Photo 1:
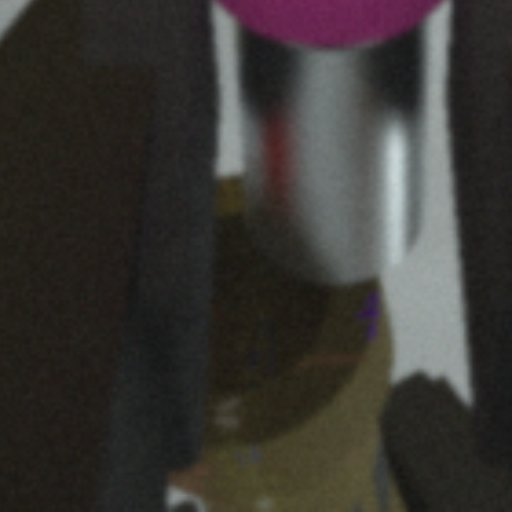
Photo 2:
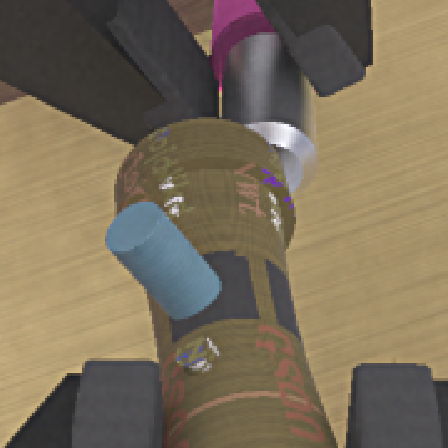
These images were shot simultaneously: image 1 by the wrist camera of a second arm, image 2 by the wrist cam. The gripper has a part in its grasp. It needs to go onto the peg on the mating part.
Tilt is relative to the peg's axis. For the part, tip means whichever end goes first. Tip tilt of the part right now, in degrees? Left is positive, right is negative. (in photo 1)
+8°

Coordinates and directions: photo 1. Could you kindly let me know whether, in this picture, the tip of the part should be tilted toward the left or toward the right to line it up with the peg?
The tip should be tilted toward the right.

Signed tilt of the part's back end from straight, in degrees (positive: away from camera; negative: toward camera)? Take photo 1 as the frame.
+5°

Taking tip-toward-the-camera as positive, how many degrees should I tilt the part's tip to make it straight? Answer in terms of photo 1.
-5 degrees

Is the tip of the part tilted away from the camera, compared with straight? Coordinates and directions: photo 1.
No

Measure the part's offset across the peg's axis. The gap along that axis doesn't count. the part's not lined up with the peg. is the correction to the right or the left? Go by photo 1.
to the right

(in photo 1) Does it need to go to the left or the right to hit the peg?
right

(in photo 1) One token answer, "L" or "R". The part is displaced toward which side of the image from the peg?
L

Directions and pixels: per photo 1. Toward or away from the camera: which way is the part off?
Toward the camera

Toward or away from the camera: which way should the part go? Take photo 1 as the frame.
Away from the camera
